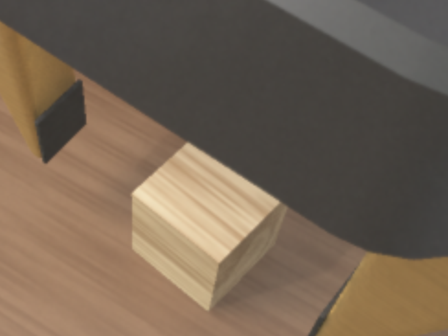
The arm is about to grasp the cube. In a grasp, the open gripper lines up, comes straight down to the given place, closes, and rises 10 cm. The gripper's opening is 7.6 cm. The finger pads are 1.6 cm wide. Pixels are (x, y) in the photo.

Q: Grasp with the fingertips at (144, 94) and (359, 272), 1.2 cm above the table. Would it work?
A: Yes.
